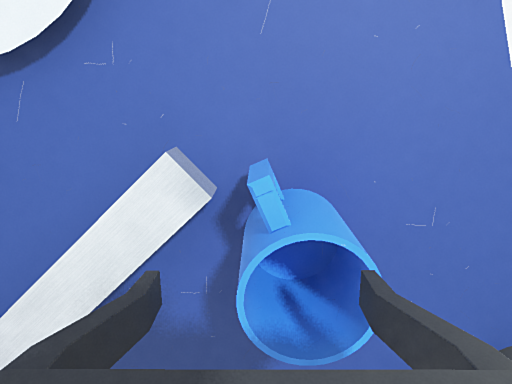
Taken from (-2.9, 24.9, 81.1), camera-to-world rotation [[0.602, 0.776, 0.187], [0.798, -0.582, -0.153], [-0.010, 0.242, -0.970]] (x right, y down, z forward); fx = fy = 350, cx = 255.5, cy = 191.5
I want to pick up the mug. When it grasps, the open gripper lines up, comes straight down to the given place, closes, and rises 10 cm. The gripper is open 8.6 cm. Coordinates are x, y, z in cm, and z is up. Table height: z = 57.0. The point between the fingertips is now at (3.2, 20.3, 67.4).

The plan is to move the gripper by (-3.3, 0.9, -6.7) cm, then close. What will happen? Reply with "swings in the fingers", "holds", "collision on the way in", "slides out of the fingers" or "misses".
holds

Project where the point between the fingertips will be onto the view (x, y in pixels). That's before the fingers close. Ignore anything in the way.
(239, 181)

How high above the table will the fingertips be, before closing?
3.7 cm
